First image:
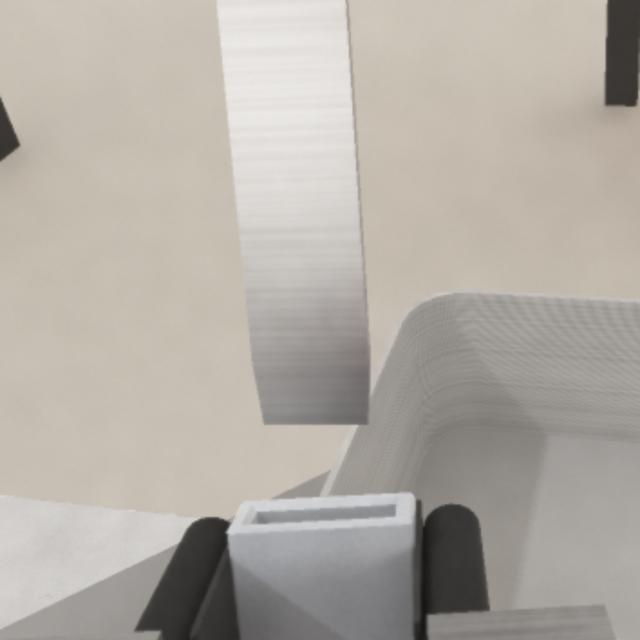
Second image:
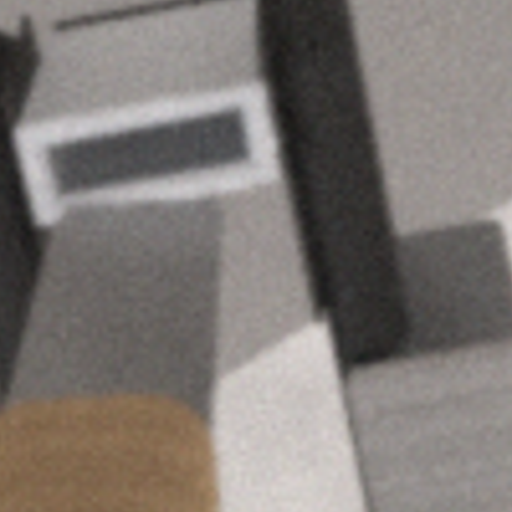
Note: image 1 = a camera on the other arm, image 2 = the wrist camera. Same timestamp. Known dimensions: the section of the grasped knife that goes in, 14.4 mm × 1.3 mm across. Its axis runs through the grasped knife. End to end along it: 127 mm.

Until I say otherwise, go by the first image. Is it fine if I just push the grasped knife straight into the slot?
Not yet. Turn the grasped knife 8° anticlockwise, as seen from its tail end. Then guide it straight in.
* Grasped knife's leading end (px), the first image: [316, 424]
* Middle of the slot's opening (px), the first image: [324, 510]
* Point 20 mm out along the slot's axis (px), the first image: [311, 358]
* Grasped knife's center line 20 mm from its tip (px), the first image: [303, 262]
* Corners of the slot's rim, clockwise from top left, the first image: [256, 506], [396, 498], [394, 514], [248, 522]
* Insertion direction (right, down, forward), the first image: [0.04, 0.97, 0.25]
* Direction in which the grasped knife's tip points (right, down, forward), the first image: [0.03, 0.97, 0.25]
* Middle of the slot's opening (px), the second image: [148, 155]
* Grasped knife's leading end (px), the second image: [143, 204]
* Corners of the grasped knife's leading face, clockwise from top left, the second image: [67, 204], [219, 196], [220, 203], [68, 211]
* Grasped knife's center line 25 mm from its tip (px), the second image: [127, 304]
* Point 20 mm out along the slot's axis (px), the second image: [135, 225]
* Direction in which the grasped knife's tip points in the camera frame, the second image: [-0.03, -0.29, 0.96]
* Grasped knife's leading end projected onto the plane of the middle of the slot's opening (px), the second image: [150, 163]
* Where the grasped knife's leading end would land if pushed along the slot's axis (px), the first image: [323, 512]
